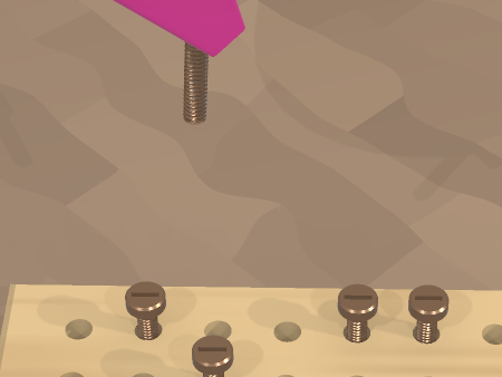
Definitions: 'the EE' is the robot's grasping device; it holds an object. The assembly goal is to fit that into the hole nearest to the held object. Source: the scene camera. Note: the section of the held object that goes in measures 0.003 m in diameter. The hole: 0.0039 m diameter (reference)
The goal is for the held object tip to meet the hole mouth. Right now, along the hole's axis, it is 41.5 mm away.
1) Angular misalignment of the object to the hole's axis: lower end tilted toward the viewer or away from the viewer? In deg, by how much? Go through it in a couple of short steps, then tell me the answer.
If it were straight, the object would be seen about 48° from end-on
It's seen about 55° from end-on
Its tail end leans 55 - 48 = 7° away from the viewer, so its lower end points toward the viewer
Answer: 7 deg toward

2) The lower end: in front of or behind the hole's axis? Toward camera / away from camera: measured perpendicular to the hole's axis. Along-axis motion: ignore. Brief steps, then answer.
Lower end at x=194, y=118, hole at x=217, y=330
Gap along the axis ≈ 41.5 mm
Pushed straight in, it lands at x=206, y=335
Its miss has a component of 3.8 px toward the viewer
Scale that way ≈ 5.23 px/mm
Offset = 3.8 / 5.23 = 0.7 mm
Answer: in front

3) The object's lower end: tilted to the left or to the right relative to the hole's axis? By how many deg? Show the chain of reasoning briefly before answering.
Lower end at x=194, y=118
10 mm back along its center line: x=196, y=52
If it were straight, that would be at x=191, y=57
The difference has a component of 5.6 px to the right
At about 8.16 px/mm, that's 5.6 / 8.16 = 0.7 mm
Its tail end leans asin(0.7 / 10) = 4° that way, so its lower end points to the left
Answer: 4 deg left
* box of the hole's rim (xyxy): [204, 320, 231, 341]
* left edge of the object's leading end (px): x=182, y=118
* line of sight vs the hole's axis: 42 deg
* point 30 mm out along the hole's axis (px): x=210, y=179
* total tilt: 7 deg
